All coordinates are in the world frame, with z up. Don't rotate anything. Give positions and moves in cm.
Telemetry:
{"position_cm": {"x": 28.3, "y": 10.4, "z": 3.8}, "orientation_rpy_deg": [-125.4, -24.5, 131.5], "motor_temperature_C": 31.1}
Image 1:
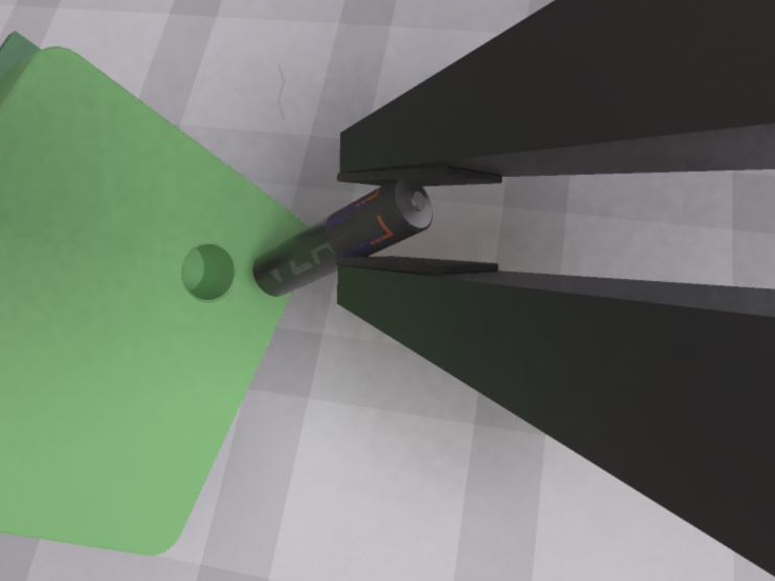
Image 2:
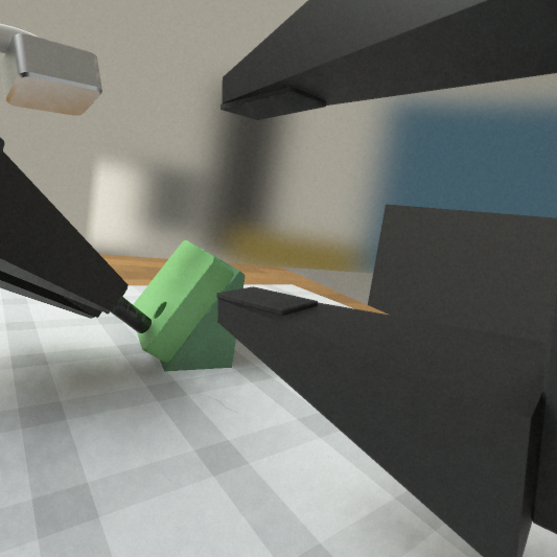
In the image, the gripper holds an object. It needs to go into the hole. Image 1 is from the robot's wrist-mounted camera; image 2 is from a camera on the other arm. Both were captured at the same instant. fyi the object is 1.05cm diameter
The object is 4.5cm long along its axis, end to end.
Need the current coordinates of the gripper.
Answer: {"x": 28.3, "y": 10.4, "z": 3.8}
